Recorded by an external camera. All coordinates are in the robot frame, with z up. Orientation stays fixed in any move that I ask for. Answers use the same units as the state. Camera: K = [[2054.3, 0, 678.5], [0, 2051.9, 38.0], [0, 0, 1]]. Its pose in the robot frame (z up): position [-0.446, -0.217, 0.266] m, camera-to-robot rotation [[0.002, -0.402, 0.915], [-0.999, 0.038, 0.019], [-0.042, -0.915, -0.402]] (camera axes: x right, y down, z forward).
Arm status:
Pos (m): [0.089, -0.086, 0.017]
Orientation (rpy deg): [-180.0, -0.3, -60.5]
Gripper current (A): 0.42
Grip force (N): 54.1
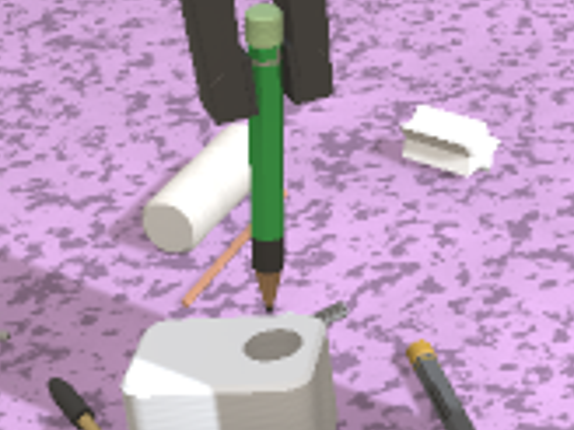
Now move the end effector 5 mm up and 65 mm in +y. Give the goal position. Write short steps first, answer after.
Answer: Now at [0.089, -0.086, 0.017]
Move by [0.000, 0.065, 0.005]
x: 0.089 + 0.000 = 0.089
y: -0.086 + 0.065 = -0.021
z: 0.017 + 0.005 = 0.022
So: [0.089, -0.021, 0.022]
